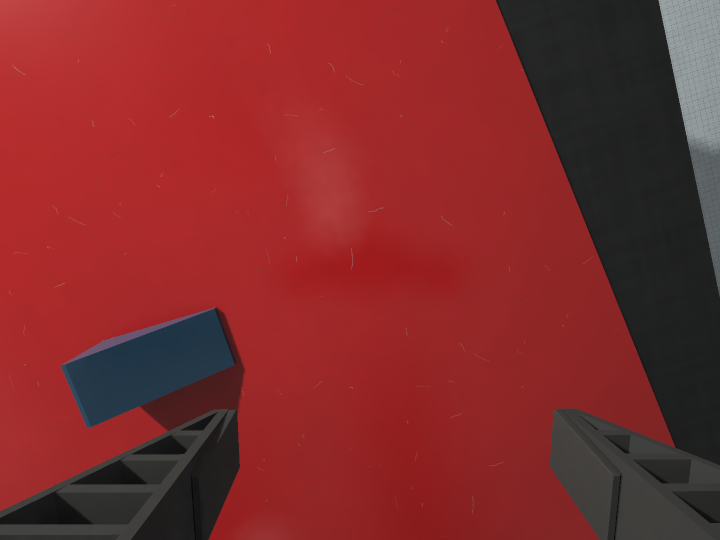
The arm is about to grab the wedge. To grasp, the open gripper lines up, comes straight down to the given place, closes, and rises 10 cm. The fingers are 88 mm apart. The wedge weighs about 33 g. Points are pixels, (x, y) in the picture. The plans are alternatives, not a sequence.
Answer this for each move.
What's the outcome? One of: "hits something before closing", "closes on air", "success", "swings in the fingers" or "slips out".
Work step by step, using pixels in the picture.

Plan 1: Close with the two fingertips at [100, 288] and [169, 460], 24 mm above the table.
Way in: clear.
The fingers overlap it by 4 mm from their tips.
Width at the pads: 30 mm
Once gripped, the pads press on it head-on.
Weight: about 33 g
Center of mass: [143, 364], 4 mm horizontally from the middle of where it's gripped
The pads can hold that.
Answer: success

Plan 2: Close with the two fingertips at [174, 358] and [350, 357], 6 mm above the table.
Way in: a finger hits the wedge at [149, 387].
Answer: hits something before closing

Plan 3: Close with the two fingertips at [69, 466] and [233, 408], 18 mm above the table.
Way in: clear.
Between the pads: nothing. They close 9 mm to the side of it.
Answer: closes on air

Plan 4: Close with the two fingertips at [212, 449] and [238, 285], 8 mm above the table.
Way in: clear.
The fingers overlap it by 2 mm from their tips.
They meet a corner or a slope.
That's too steep for friction to hold.
Answer: slips out

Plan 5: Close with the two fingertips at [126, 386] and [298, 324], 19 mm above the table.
Way in: a finger hits the wedge at [92, 385].
Answer: hits something before closing

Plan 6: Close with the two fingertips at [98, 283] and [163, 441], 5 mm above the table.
Way in: clear.
The fingers overlap it by 30 mm from their tips.
Width at the pads: 30 mm
Once gripped, the pads press on it head-on.
Weight: about 33 g
Center of mass: [143, 364], 11 mm horizontally from the middle of where it's gripped
The pads can hold that.
Answer: success
